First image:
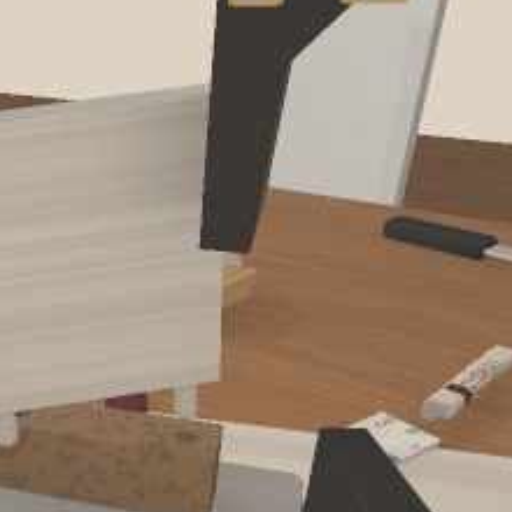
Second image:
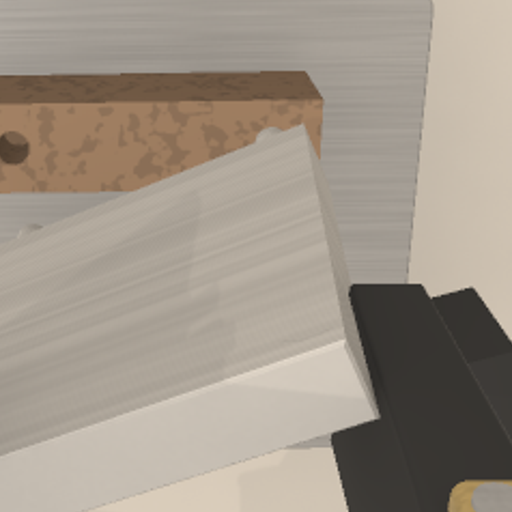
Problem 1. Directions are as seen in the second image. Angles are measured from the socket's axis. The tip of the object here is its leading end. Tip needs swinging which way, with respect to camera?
Away from the camera.

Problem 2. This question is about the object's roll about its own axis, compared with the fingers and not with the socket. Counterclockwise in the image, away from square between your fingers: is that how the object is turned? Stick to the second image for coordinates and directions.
Yes

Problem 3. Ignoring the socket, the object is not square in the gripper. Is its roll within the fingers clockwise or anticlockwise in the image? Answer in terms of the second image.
Anticlockwise

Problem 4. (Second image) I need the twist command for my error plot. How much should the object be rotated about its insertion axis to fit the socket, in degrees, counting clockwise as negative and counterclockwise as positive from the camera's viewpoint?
-24°

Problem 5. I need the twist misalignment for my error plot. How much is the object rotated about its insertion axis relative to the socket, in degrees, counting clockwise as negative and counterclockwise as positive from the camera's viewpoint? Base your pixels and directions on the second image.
24°

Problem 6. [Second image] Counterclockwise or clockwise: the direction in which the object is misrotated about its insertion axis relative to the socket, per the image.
counterclockwise

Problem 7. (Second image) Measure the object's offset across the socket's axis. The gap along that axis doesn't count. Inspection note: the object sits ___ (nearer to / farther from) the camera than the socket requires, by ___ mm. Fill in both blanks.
Farther from, 6.2 mm

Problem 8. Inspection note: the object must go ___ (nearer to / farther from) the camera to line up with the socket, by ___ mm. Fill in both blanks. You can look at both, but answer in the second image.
Nearer to, 6.2 mm

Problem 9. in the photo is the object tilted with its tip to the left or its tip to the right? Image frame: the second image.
right
